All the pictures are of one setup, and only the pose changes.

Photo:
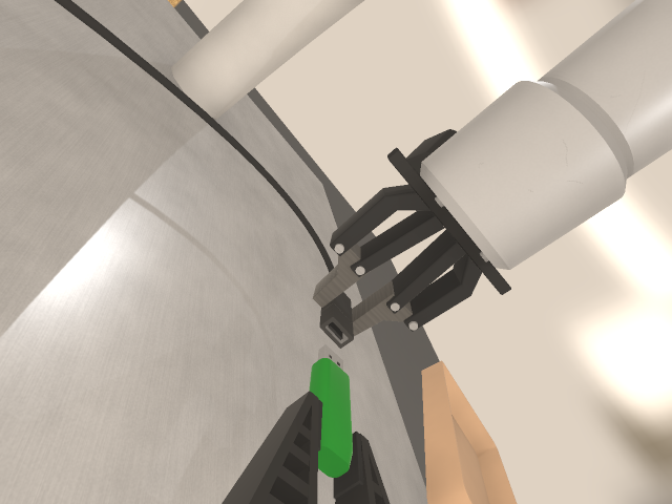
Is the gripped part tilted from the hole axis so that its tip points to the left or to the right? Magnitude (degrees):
0 deg
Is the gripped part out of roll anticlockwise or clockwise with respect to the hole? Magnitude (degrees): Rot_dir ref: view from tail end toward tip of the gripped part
3 deg anticlockwise
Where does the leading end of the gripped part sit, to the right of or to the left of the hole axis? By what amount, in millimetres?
3 mm left
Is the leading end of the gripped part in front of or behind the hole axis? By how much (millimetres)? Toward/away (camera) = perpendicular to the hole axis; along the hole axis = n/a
4 mm behind
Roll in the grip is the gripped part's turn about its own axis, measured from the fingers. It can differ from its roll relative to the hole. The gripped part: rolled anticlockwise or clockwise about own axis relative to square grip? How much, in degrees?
0 deg
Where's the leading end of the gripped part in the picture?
(331, 355)
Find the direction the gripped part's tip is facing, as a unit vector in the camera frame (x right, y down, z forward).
[0.00, -0.34, 0.94]

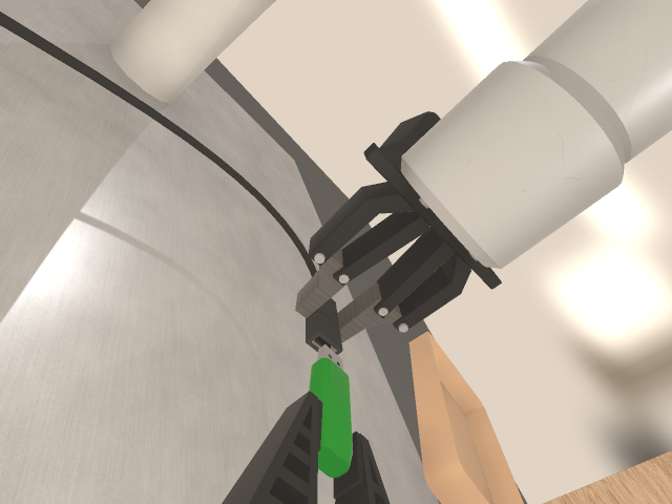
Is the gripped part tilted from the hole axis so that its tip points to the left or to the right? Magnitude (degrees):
4 deg right
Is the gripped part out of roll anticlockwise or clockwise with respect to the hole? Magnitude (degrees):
0 deg
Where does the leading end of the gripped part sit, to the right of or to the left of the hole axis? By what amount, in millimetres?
2 mm right
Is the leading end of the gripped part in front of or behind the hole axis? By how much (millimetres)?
3 mm behind
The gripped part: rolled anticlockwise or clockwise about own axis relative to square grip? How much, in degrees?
0 deg
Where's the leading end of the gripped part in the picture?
(330, 354)
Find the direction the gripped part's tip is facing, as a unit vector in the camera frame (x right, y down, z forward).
[0.00, -0.34, 0.94]

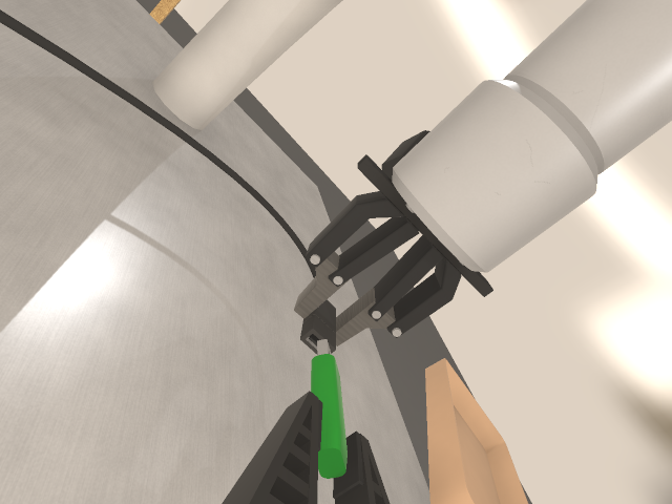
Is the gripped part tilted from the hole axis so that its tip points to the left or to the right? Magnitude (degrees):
4 deg left
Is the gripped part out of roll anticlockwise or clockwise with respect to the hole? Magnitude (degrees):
31 deg clockwise
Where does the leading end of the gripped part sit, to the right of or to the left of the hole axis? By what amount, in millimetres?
3 mm right
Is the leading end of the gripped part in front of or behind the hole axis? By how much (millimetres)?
4 mm in front
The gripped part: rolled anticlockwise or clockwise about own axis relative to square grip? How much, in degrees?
31 deg clockwise
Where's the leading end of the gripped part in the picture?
(324, 349)
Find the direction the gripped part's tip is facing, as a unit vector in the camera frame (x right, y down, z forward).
[-0.06, -0.40, 0.91]

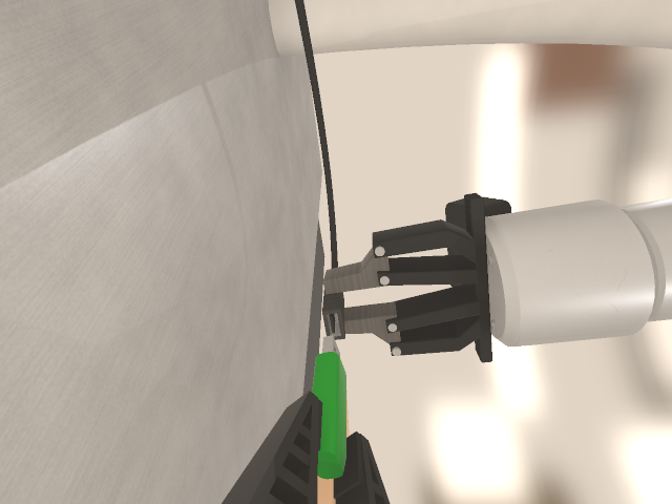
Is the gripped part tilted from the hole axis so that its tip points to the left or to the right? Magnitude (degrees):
1 deg right
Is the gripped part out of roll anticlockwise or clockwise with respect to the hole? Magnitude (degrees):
8 deg anticlockwise
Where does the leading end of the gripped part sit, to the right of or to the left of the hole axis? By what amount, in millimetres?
1 mm left
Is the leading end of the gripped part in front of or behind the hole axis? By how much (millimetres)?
4 mm behind
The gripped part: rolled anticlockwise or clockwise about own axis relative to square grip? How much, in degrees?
27 deg clockwise
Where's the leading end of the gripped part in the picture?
(332, 345)
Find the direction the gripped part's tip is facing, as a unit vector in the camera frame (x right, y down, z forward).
[0.02, -0.46, 0.89]

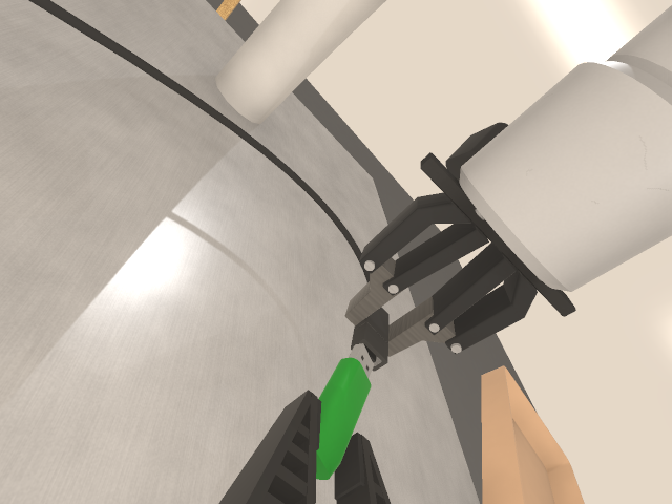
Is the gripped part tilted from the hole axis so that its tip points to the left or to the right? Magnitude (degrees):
13 deg right
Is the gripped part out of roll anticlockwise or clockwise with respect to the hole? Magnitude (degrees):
18 deg clockwise
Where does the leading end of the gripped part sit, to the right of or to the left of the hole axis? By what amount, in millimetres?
2 mm left
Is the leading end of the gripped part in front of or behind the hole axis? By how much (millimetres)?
2 mm in front
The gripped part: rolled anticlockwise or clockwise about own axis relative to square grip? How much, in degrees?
15 deg clockwise
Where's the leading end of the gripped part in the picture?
(364, 354)
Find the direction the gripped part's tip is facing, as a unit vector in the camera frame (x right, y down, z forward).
[0.38, -0.39, 0.84]

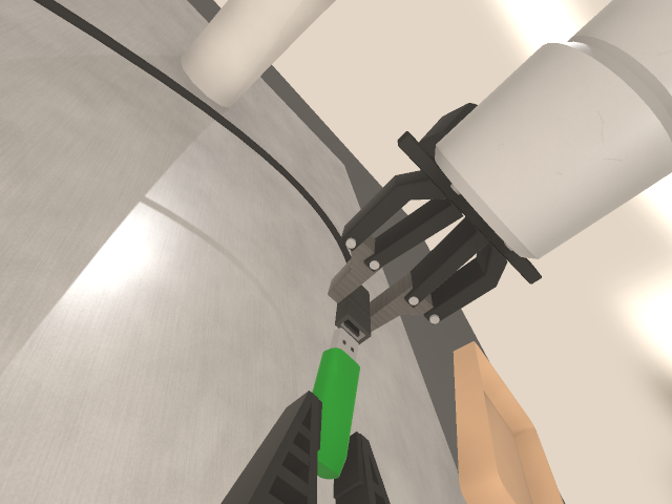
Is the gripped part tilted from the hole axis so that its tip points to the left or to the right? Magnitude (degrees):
7 deg right
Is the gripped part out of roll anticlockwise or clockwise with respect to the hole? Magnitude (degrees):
4 deg clockwise
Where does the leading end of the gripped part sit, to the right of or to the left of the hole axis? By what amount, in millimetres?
3 mm left
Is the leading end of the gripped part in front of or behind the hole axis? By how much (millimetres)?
4 mm in front
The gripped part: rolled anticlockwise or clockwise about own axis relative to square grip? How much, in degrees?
4 deg clockwise
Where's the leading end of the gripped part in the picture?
(346, 336)
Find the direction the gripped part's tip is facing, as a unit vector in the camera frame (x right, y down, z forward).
[0.19, -0.59, 0.78]

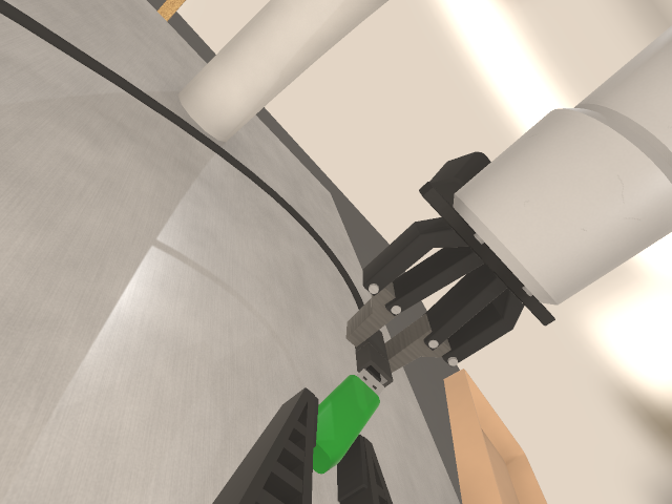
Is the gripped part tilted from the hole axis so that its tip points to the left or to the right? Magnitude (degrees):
24 deg right
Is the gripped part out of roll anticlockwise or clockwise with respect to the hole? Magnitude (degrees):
17 deg anticlockwise
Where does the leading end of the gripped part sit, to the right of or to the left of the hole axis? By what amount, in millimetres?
2 mm left
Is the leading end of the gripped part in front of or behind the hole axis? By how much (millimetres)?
2 mm in front
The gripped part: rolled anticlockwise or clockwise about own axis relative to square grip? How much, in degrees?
20 deg anticlockwise
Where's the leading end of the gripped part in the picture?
(371, 380)
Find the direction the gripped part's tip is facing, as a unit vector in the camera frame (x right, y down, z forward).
[0.45, -0.08, 0.89]

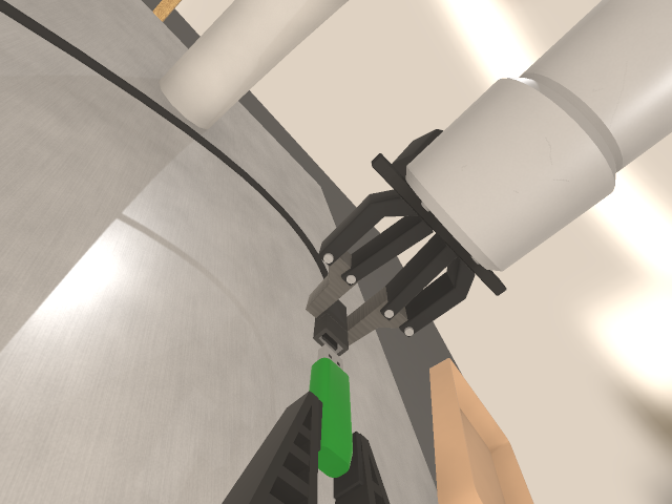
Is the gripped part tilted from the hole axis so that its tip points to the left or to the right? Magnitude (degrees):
0 deg
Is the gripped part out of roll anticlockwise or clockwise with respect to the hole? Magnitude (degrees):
0 deg
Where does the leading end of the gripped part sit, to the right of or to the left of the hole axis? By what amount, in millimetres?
0 mm
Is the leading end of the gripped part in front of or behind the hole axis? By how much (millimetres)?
0 mm
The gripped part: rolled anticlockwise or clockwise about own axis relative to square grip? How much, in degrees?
0 deg
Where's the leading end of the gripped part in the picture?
(330, 354)
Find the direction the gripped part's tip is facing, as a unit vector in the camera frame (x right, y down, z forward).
[0.00, -0.34, 0.94]
